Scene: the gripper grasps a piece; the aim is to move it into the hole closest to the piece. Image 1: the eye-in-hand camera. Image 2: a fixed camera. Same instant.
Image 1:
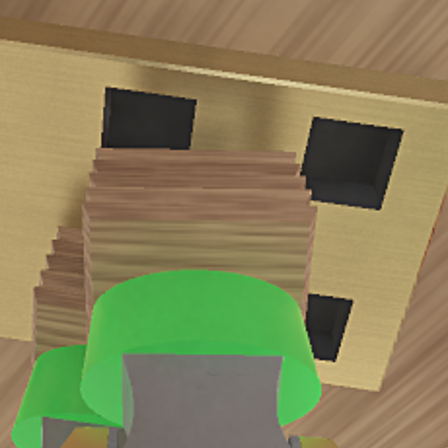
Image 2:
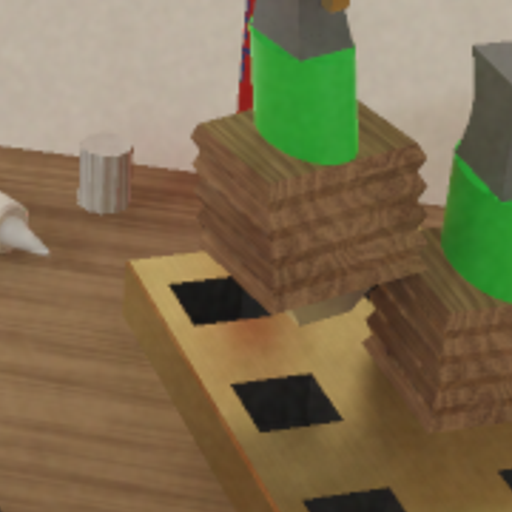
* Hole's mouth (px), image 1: (146, 135)
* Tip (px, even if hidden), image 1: (191, 216)
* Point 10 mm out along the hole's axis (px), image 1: (141, 153)
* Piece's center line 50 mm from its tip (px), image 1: (197, 327)
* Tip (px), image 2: (312, 306)
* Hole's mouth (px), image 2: (286, 402)
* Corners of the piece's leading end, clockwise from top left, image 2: (274, 302), (324, 287), (350, 311), (299, 326)
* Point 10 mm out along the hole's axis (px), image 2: (290, 367)
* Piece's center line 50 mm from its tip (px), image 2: (304, 116)
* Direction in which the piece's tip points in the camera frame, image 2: [0.11, 0.84, 0.54]
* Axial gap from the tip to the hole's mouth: 18 mm
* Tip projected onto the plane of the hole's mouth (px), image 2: (305, 367)
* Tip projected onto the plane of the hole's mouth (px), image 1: (195, 181)

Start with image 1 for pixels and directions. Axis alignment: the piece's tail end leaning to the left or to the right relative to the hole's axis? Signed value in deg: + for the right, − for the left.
4

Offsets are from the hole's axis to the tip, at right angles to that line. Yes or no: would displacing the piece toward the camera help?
Yes

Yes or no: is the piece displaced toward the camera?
No

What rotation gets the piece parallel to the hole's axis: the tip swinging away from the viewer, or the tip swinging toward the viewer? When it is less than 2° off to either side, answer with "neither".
Toward

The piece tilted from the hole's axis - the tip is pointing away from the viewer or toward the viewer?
Away

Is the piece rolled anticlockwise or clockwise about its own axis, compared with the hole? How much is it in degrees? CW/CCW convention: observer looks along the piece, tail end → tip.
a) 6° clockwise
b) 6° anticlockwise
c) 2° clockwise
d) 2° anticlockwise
b

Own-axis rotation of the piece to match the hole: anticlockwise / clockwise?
Clockwise

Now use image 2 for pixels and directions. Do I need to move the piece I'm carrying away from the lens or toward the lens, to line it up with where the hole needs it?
I need to move it toward the lens.

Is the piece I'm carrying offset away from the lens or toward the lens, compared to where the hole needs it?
It's offset away from the lens.
